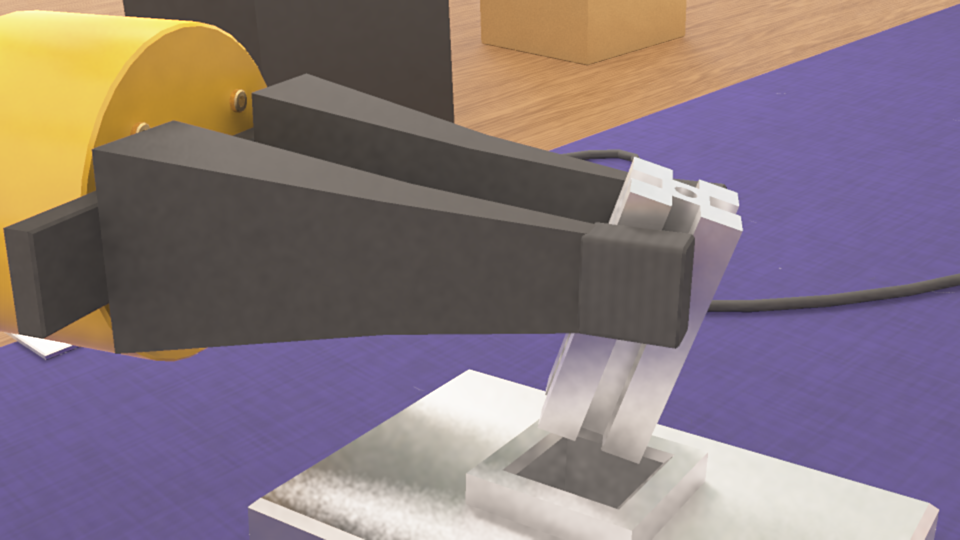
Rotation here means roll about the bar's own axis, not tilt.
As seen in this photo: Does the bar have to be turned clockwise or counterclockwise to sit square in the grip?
Clockwise

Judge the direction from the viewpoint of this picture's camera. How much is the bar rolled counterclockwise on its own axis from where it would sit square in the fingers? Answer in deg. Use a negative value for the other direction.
12

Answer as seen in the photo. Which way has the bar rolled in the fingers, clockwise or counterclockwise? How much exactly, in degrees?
12 degrees counterclockwise

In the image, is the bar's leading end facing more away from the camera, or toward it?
Away

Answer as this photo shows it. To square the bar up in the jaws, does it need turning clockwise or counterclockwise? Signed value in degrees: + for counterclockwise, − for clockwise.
-12
